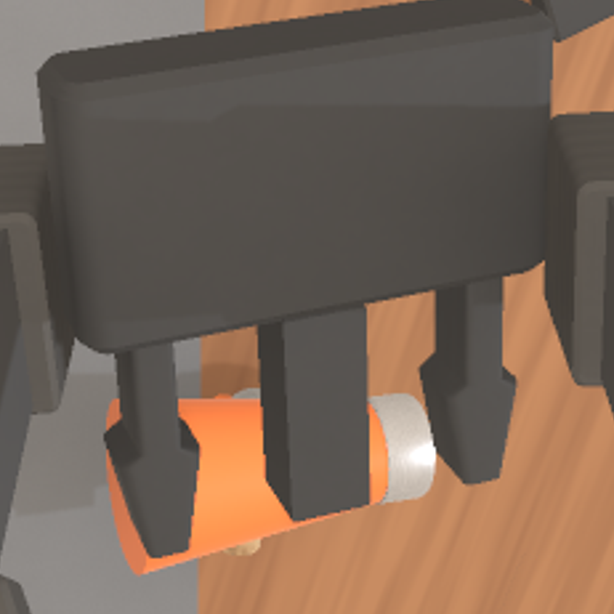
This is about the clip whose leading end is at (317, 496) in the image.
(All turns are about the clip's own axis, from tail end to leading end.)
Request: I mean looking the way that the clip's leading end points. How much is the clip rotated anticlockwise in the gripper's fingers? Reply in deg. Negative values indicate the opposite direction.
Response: +19
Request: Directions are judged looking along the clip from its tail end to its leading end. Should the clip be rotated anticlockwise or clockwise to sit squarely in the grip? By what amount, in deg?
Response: Clockwise, 19°
